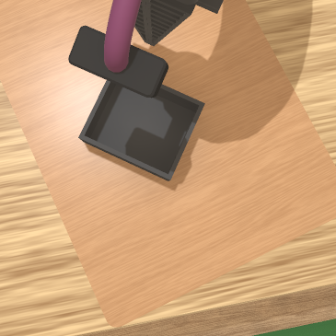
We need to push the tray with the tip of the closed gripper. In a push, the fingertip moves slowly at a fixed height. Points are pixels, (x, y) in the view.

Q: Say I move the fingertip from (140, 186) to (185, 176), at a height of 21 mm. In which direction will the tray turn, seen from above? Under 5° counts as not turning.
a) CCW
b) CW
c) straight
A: a
